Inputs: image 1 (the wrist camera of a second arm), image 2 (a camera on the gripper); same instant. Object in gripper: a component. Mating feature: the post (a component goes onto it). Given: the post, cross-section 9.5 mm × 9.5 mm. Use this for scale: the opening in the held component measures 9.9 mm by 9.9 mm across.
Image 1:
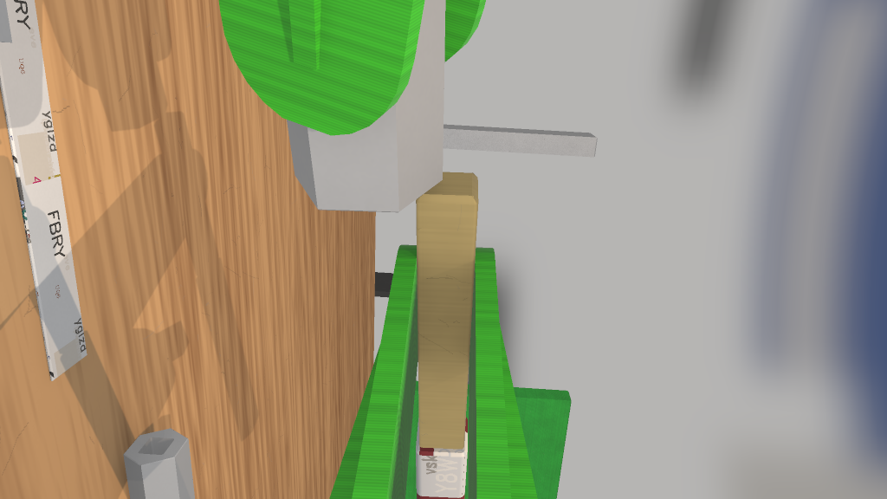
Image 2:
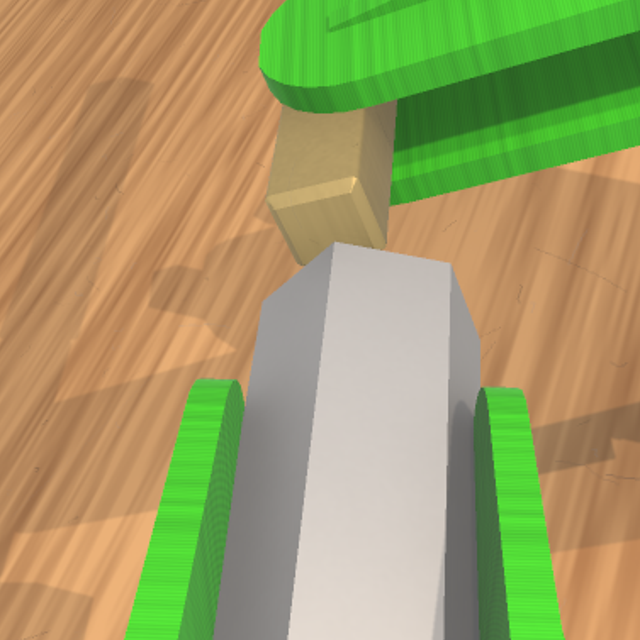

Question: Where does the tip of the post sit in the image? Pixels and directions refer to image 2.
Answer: (325, 230)
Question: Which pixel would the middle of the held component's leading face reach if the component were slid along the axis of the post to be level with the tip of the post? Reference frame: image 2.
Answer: (372, 315)
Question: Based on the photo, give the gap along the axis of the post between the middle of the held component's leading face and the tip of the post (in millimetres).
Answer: 0.6
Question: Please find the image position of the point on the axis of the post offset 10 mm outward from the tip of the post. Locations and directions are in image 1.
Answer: (449, 122)
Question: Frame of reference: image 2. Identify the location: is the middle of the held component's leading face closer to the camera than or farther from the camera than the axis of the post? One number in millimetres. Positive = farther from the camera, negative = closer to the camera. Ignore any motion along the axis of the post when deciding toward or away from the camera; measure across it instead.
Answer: 11.1
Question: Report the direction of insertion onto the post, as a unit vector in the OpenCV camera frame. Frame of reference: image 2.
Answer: [0.07, -0.77, 0.63]
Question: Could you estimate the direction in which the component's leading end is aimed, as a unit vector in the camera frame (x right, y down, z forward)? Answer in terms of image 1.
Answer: [-0.02, 0.82, 0.57]
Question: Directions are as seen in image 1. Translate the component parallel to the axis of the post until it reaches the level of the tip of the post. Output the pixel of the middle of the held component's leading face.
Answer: (368, 182)
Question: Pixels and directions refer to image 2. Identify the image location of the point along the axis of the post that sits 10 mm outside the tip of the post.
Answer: (316, 304)
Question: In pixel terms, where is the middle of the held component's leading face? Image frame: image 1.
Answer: (368, 179)
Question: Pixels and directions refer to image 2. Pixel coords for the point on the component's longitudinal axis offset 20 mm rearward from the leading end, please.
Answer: (360, 475)
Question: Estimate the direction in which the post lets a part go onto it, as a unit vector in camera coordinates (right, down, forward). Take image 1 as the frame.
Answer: [-0.02, 0.82, 0.57]
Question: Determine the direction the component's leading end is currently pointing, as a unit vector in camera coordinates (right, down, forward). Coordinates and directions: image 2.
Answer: [0.07, -0.77, 0.63]
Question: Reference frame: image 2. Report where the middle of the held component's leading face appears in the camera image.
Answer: (372, 319)
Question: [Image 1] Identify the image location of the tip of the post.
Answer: (448, 183)
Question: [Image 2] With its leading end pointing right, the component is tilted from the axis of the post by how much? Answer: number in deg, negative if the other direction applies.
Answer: 0
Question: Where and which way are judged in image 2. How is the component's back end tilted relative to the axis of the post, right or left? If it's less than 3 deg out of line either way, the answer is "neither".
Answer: neither
